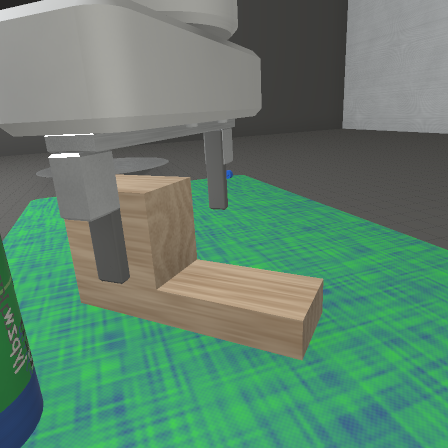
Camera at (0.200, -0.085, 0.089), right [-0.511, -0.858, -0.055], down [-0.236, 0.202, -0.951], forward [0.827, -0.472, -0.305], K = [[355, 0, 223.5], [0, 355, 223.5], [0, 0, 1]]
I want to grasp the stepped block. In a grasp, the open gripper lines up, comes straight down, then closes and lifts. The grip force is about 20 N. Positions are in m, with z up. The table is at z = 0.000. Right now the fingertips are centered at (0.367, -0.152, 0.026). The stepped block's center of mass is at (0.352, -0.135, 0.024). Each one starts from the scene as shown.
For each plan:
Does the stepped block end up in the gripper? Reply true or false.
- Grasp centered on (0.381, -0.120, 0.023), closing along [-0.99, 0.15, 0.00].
false
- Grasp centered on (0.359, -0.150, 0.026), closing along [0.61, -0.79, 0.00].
true
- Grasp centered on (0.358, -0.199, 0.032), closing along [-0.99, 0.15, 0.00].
false
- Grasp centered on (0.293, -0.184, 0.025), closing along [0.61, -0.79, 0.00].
false
